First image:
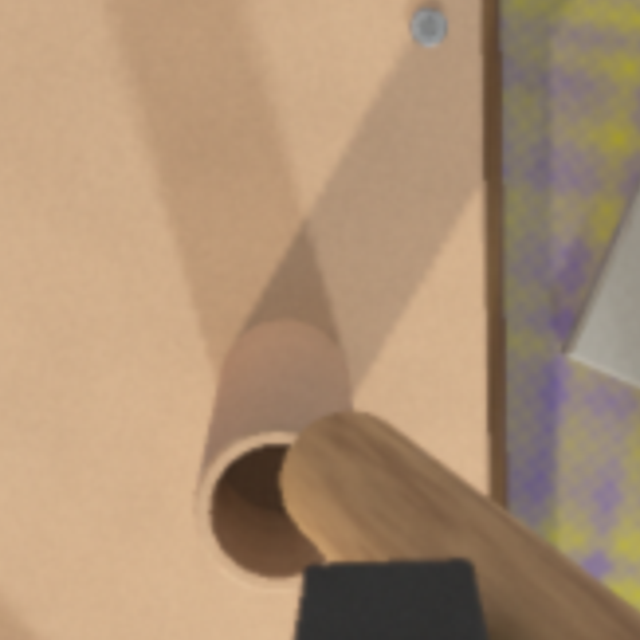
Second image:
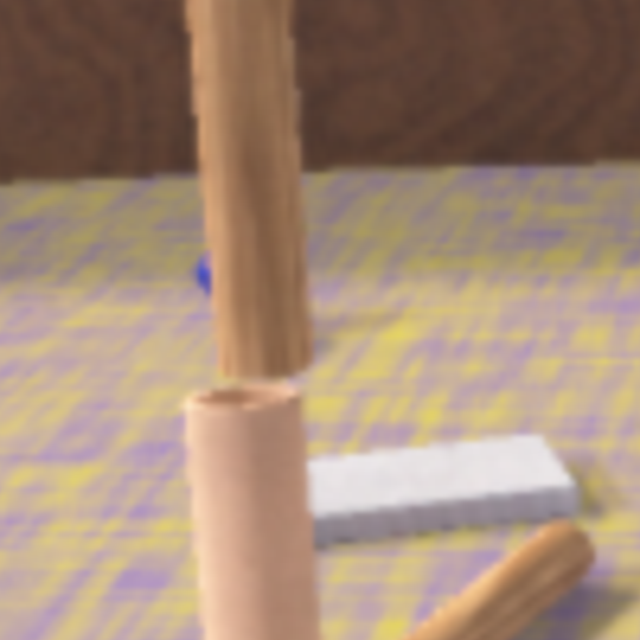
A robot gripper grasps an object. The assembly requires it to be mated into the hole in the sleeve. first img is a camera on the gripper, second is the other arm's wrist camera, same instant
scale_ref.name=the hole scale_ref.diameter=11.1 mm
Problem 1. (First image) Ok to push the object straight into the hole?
No. Swing the object's tail end 11° left, pivoting on its tip. Shift the object 5.6 mm left and 3.6 mm down in the image. Then slide it straight in.
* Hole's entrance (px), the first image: [278, 511]
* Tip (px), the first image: [348, 478]
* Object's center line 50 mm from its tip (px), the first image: [519, 634]
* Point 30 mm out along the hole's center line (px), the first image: [273, 603]
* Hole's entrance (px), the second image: [243, 395]
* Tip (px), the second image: [266, 363]
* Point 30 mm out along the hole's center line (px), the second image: [224, 132]
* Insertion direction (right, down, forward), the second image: [0.03, 0.95, 0.31]
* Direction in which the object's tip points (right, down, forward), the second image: [0.00, 0.88, 0.48]
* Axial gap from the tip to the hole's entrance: 4.5 mm
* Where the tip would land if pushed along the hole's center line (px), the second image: [269, 403]
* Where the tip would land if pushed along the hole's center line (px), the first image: [347, 467]
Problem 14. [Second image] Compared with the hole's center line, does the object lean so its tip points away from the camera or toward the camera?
Away
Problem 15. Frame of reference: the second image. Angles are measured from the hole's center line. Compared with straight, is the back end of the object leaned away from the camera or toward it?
Toward the camera
